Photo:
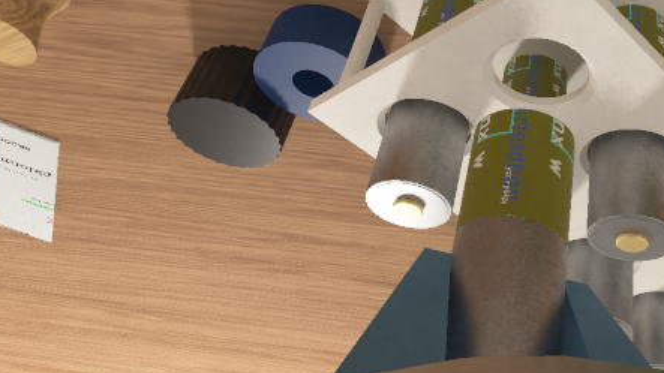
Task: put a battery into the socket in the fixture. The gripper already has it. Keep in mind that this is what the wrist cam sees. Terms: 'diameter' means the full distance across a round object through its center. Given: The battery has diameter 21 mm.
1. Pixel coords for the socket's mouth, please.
[539, 78]
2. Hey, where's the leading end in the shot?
[524, 139]
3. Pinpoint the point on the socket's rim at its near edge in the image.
[543, 44]
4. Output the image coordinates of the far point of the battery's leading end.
[521, 167]
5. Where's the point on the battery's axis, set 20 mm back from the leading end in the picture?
[513, 224]
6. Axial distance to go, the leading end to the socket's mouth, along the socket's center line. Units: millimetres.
19 mm
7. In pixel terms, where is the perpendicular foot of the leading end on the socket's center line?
[531, 146]
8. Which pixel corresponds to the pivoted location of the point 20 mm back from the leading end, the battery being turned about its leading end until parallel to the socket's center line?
[513, 224]
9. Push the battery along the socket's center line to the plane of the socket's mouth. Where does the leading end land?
[533, 71]
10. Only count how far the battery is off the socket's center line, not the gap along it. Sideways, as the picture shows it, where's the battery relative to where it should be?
Too far left
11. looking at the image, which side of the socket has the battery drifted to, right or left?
left
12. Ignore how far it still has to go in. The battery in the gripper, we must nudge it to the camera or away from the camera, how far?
Away from the camera, 2 mm.
